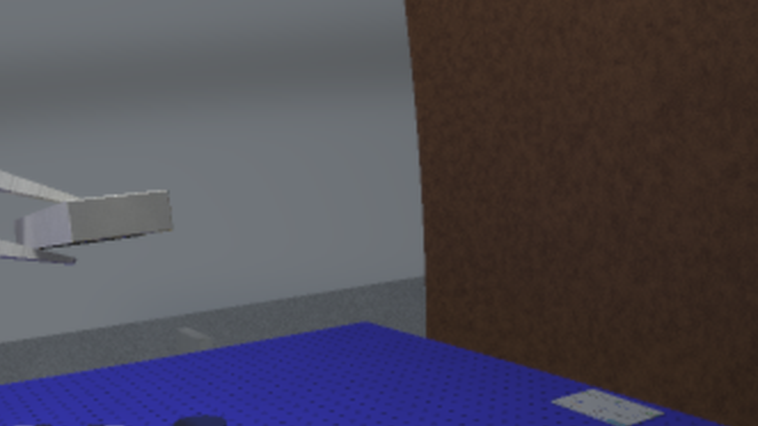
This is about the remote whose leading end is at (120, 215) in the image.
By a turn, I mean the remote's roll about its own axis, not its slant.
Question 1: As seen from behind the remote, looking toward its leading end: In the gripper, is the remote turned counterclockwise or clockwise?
clockwise
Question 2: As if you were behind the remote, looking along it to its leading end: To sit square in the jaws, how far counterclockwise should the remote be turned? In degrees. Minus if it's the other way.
23
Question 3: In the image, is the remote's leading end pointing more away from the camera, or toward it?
toward
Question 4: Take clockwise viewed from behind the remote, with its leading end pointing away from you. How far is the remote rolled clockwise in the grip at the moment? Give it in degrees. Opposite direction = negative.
23
